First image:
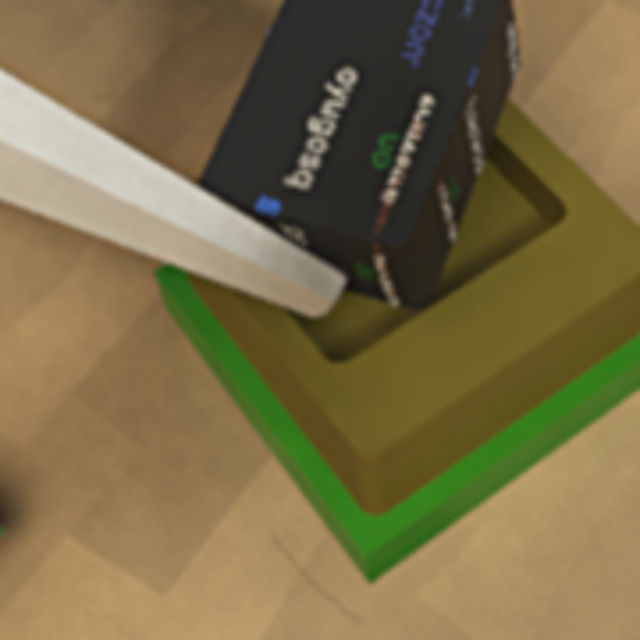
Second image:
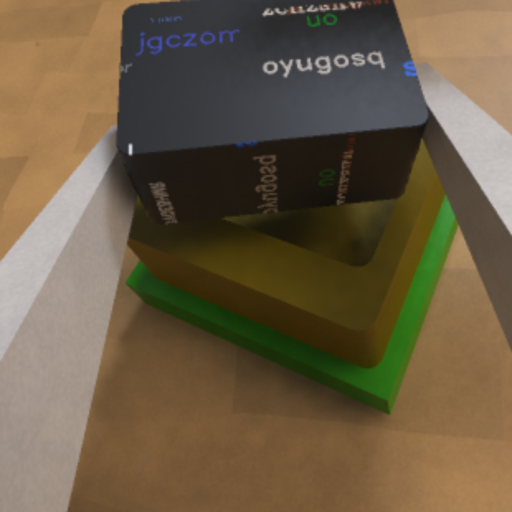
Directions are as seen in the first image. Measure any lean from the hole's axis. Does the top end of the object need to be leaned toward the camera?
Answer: No
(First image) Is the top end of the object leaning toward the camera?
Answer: Yes
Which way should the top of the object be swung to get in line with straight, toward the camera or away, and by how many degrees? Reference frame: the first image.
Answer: Away from the camera, 7°
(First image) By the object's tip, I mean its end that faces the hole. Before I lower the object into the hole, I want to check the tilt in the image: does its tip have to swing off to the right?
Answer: No
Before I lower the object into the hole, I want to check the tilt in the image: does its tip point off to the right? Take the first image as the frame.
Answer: Yes
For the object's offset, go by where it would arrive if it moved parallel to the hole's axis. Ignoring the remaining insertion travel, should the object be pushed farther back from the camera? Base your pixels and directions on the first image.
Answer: No.
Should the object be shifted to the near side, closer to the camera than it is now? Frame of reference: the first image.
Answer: Yes
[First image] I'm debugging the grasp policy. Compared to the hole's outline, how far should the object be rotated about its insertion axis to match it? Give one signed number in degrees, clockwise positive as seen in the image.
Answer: 33°
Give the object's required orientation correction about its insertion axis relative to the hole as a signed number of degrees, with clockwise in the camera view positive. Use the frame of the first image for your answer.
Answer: 33°
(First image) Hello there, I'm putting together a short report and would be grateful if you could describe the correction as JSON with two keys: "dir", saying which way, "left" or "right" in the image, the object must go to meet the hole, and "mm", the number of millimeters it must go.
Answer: {"dir": "right", "mm": 2}
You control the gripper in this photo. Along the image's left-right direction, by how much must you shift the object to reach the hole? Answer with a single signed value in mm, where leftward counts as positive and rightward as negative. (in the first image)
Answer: -2 mm
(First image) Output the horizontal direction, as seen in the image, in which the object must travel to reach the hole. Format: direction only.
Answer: right
